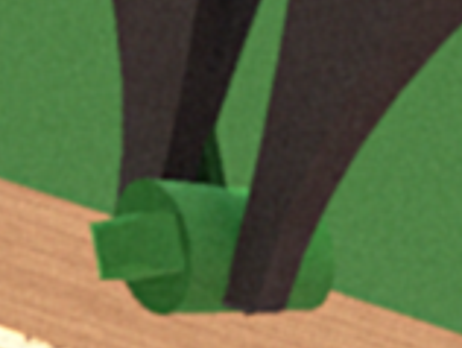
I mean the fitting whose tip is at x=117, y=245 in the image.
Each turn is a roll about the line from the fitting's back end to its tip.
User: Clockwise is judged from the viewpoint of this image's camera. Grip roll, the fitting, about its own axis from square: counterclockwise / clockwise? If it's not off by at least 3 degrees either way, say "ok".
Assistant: Counterclockwise

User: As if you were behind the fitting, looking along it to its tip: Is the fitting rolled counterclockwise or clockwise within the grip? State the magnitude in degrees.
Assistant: Clockwise, 27.0 degrees
